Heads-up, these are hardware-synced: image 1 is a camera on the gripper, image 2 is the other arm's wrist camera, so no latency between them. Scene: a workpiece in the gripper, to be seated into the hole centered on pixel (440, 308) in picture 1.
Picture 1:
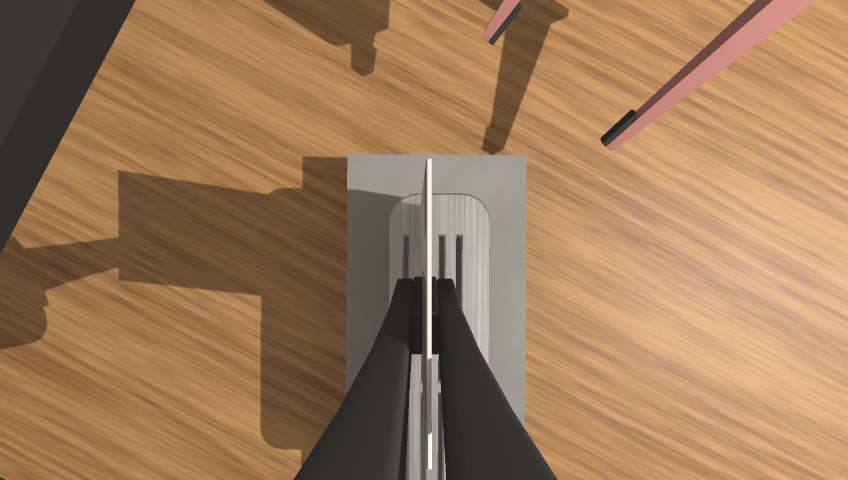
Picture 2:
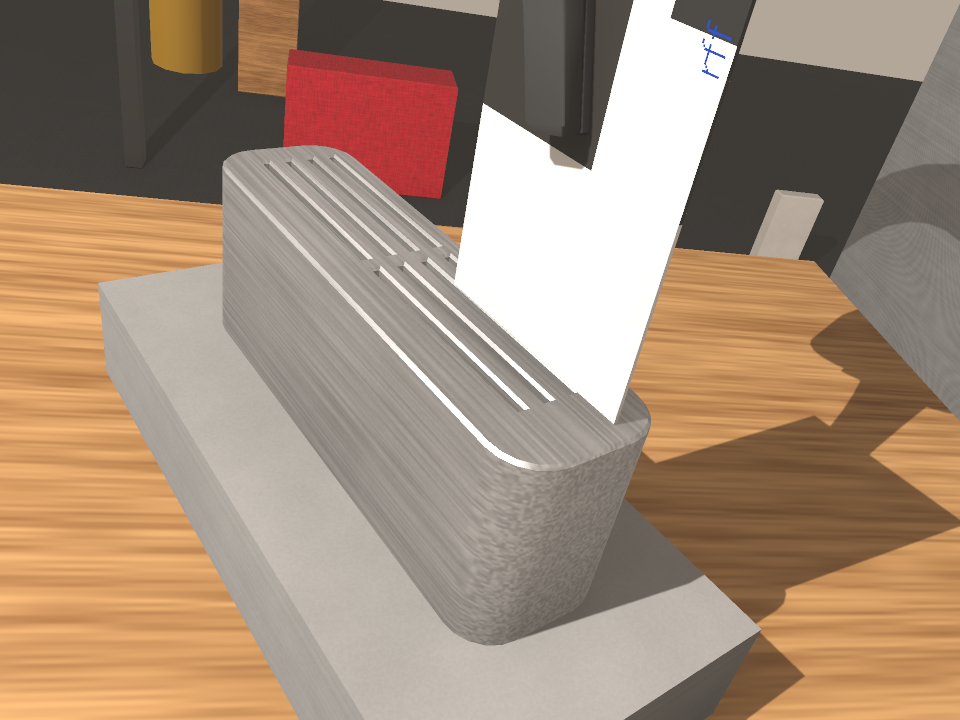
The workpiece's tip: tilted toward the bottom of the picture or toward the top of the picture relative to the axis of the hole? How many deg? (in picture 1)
0.0°

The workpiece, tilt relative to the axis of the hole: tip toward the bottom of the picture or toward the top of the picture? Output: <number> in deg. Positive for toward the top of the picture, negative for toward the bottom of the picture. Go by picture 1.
0.0

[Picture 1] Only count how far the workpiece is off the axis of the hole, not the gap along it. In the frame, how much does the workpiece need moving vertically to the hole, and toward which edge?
12.0 mm, toward the bottom edge

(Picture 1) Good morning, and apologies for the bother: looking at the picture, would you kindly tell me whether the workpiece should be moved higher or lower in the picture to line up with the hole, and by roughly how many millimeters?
Lower, by 12.0 mm

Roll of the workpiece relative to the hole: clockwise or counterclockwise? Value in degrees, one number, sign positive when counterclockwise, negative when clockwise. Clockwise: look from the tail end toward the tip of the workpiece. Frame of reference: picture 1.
+0.4

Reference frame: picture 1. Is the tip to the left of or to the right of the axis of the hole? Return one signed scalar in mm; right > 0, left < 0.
-7.3
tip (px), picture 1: x=421, y=277
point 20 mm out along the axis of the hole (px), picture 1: x=443, y=317
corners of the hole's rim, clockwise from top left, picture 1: x=438, y=237, x=443, y=237, x=442, y=379, x=438, y=379
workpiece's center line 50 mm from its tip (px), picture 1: x=424, y=291
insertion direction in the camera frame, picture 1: [0.00, 0.00, 1.00]
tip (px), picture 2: x=528, y=347
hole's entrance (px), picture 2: x=467, y=325
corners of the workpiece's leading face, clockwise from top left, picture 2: x=457, y=287, x=460, y=286, x=611, y=419, x=608, y=420
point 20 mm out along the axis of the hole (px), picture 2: x=483, y=242
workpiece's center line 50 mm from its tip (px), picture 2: x=581, y=117
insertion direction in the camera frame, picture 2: [-0.17, 0.80, 0.57]
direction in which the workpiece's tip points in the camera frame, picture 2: [-0.15, 0.80, 0.58]
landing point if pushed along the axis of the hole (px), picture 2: x=527, y=348
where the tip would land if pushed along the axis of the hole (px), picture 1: x=421, y=276

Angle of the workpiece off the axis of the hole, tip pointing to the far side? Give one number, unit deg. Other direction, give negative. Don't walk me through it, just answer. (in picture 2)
+0.9

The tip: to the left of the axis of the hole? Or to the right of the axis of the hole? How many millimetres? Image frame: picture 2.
right, 13.6 mm

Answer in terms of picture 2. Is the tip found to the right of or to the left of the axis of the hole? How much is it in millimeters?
right, 13.6 mm
